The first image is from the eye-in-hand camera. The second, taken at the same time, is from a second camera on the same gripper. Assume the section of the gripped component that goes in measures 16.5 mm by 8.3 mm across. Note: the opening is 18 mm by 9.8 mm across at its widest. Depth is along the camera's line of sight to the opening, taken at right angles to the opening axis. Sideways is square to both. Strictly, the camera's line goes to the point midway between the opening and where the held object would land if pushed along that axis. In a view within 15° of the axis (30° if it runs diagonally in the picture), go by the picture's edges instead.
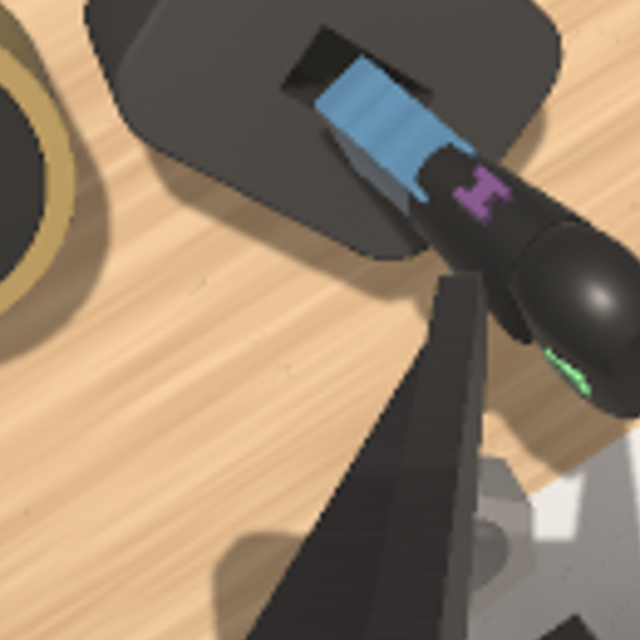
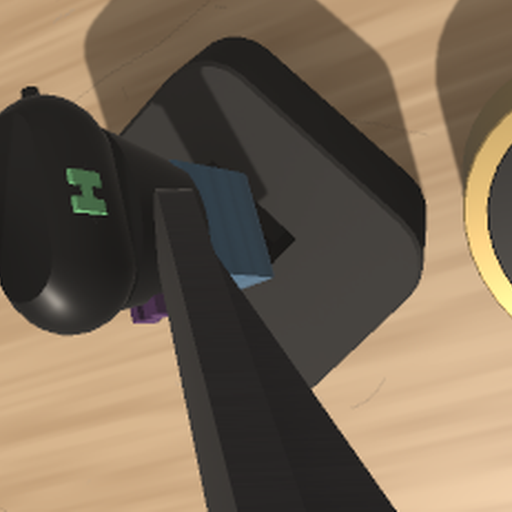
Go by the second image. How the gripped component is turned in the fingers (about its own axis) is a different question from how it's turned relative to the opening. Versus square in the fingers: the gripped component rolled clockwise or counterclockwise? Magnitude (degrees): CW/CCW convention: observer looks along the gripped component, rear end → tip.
Counterclockwise, 10.3°
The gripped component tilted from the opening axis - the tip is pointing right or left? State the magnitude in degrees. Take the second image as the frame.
Right, 31.2°
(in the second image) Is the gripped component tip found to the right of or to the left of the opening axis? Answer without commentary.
Right
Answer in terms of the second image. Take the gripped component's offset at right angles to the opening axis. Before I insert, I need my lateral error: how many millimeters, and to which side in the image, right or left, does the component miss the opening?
2 mm, right
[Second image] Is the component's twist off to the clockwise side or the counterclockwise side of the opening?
clockwise
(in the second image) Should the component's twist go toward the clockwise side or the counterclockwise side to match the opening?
counterclockwise
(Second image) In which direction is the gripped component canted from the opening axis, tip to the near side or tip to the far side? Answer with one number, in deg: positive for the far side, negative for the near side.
6.1
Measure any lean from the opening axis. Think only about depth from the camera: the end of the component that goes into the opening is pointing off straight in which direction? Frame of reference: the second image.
Away from the camera
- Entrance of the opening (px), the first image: (358, 91)
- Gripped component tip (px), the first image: (355, 111)
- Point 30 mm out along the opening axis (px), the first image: (435, 201)
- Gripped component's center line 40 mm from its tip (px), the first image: (589, 314)
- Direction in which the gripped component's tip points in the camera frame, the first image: [-0.71, -0.63, 0.32]
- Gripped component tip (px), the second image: (240, 232)
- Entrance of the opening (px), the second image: (234, 219)
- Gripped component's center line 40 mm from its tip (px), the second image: (66, 210)
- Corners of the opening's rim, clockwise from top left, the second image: (212, 160), (296, 239), (257, 279), (175, 200)
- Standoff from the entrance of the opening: 5 mm
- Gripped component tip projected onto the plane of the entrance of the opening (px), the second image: (246, 221)
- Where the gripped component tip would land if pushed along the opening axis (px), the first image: (343, 93)
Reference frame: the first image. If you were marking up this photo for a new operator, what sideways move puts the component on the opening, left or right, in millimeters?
Right, 2 mm
